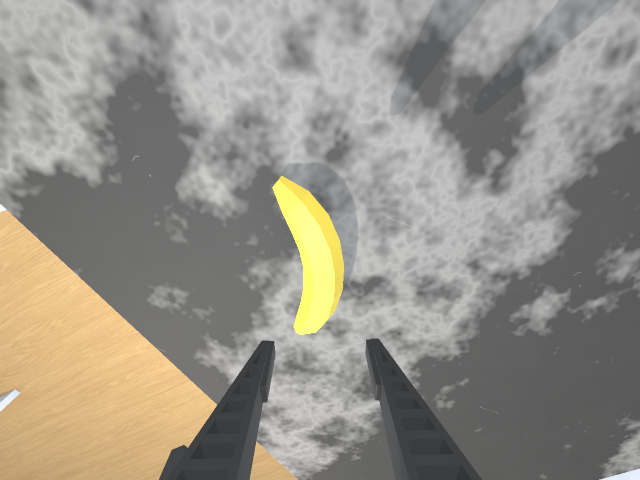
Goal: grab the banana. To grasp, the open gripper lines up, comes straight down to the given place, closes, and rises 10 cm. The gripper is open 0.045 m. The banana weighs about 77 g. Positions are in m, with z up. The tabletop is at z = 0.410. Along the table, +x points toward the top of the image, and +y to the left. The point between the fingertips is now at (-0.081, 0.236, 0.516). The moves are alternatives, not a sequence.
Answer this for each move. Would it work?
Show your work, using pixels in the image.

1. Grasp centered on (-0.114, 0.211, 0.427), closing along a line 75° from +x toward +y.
Open fingertips: (323, 290) and (374, 301)
Their height above the table: 0.017 m
Way in: a finger hits the banana at (324, 294).
Answer: No

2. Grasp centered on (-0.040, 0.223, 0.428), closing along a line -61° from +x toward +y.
Open fingertips: (309, 225) and (364, 197)
Their height above the table: 0.018 m
Way in: a finger hits the banana at (311, 235).
Answer: No
